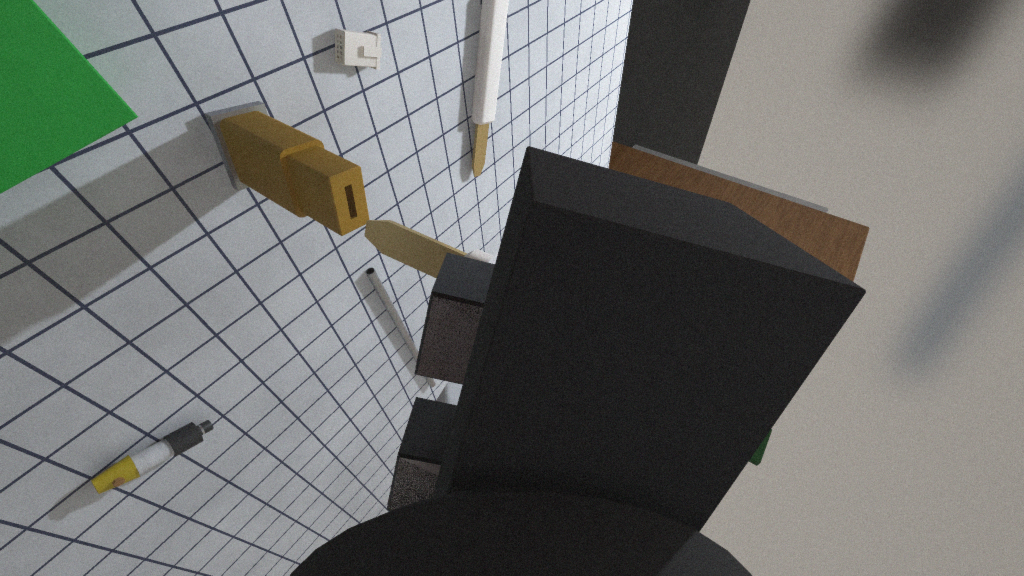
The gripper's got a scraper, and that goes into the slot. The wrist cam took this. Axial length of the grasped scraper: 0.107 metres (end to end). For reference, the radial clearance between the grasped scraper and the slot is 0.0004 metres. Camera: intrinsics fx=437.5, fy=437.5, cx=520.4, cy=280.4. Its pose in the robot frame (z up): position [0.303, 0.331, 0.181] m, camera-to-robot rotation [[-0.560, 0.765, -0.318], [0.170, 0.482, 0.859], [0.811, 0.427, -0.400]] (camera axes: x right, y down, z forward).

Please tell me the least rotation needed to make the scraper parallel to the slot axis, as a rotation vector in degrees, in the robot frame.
[11, 8, 0]

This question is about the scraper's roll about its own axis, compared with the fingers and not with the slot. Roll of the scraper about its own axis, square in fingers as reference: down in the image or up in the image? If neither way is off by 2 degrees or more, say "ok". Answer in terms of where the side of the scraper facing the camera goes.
ok

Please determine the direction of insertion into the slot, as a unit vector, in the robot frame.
[0.00, 0.00, -1.00]

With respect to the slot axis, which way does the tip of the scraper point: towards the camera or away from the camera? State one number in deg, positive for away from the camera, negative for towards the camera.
-13

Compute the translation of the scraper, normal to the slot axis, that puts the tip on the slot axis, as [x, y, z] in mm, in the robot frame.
[-4.5, -2.5, 0.0]

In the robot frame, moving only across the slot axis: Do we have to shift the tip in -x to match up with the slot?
Yes

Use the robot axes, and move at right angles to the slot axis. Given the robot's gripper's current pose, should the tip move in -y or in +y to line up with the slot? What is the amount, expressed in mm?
2.5 mm -y

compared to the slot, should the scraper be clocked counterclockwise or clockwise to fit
counterclockwise

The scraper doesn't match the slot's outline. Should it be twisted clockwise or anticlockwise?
anticlockwise

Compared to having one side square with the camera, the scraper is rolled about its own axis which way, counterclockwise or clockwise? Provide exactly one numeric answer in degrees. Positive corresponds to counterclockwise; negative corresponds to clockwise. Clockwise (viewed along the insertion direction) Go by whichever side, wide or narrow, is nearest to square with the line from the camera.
28

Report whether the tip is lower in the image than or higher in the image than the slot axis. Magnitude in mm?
5.1 mm lower

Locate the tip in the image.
(366, 228)

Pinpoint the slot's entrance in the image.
(351, 202)

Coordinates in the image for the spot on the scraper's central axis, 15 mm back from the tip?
(405, 245)

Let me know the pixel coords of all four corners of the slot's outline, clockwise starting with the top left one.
(344, 187), (351, 184), (357, 216), (350, 219)

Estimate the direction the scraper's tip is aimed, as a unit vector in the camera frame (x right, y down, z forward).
[-0.90, -0.40, 0.18]

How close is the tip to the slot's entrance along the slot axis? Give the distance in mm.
10.5 mm

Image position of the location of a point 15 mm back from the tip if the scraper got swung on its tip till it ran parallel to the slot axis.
(398, 246)

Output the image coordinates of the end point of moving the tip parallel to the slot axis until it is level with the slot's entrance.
(345, 216)
